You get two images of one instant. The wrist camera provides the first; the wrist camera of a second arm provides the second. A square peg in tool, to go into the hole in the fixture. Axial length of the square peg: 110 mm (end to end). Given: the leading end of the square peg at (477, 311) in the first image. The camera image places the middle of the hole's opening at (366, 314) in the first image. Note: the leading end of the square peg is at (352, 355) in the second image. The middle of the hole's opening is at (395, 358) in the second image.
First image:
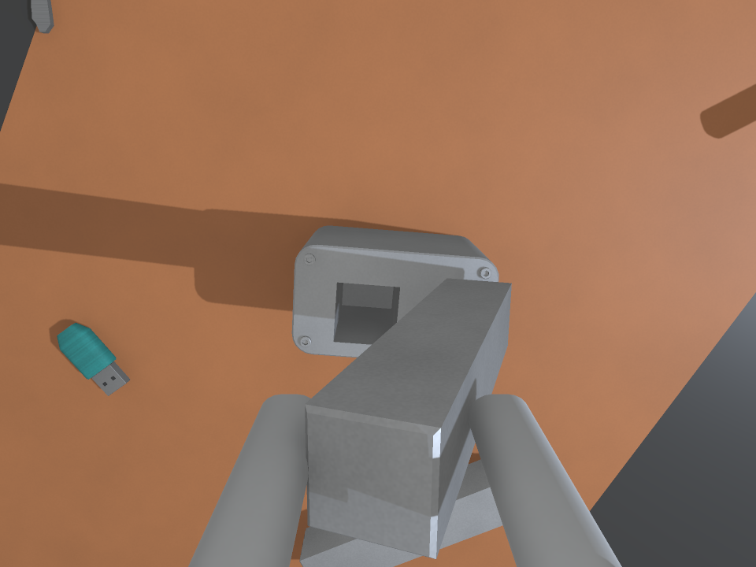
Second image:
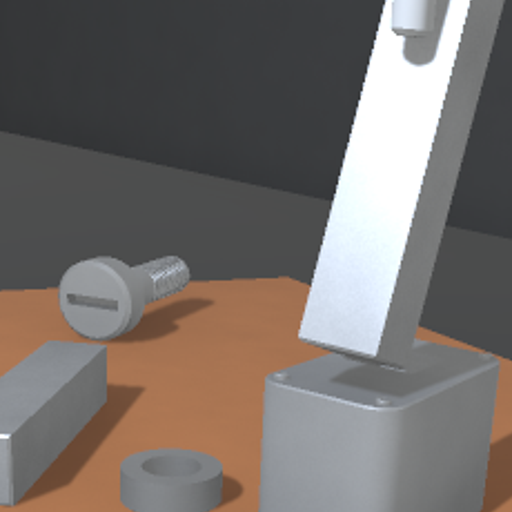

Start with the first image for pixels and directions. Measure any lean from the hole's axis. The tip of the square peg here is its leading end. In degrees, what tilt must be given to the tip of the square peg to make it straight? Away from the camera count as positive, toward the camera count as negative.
-8°

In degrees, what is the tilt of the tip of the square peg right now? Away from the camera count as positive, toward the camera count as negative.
+8°

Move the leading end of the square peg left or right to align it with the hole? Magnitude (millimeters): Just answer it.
Left, 39.6 mm

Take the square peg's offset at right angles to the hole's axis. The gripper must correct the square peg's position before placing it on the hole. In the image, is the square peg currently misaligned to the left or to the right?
To the right

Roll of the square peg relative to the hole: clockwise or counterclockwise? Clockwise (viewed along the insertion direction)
Counterclockwise

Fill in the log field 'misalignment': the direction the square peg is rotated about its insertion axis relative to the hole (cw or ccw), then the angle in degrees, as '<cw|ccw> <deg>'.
ccw 5

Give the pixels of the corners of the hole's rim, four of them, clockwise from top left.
(336, 282), (400, 287), (394, 346), (333, 341)

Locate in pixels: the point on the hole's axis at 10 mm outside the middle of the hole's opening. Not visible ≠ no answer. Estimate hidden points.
(365, 323)

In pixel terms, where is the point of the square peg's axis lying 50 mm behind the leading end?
(447, 357)

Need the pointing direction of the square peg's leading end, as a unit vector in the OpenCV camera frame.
[0.34, -0.20, 0.92]

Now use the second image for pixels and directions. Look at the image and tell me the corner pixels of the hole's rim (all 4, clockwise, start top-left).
(342, 358), (381, 344), (447, 359), (411, 374)

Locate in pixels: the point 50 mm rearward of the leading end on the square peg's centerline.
(401, 170)

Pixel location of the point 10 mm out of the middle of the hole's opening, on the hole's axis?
(398, 326)

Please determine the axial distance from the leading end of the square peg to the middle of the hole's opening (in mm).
9.7 mm

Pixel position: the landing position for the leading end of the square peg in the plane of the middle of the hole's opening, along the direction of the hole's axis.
(350, 391)

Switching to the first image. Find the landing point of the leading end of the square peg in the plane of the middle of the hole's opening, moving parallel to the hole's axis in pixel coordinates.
(472, 303)

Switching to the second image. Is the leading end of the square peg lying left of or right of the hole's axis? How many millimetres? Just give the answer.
Left, 12.1 mm
